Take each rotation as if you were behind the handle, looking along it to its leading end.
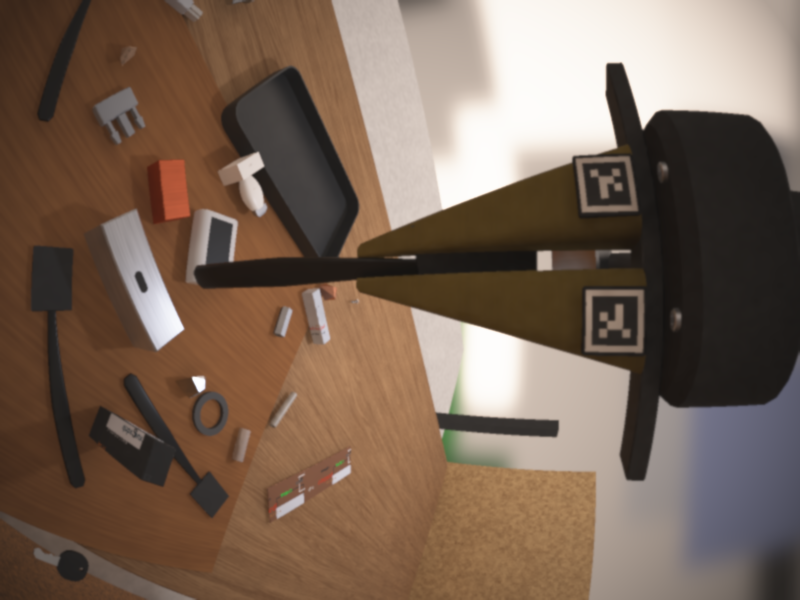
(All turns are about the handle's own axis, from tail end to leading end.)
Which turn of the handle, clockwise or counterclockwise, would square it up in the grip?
Clockwise
